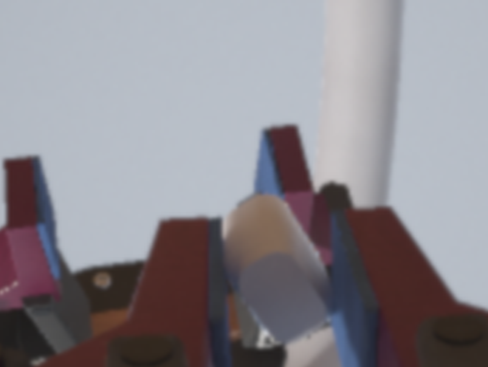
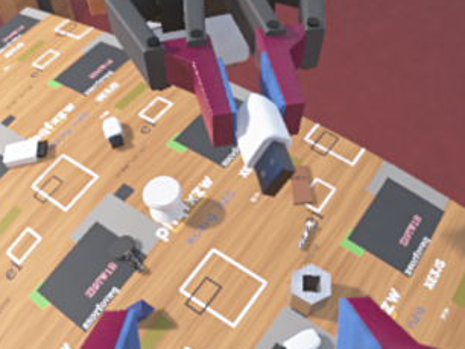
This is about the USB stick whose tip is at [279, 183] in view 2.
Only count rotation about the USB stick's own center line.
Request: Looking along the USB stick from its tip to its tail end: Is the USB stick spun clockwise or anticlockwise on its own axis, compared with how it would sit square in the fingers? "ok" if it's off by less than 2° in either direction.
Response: Clockwise

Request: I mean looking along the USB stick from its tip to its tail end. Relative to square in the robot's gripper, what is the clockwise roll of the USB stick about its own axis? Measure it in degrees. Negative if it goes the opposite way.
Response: 30

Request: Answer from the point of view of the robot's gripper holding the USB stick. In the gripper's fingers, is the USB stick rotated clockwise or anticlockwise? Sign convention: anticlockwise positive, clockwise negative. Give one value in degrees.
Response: 30

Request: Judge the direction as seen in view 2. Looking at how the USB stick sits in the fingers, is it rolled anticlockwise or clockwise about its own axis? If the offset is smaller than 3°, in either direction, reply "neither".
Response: Clockwise
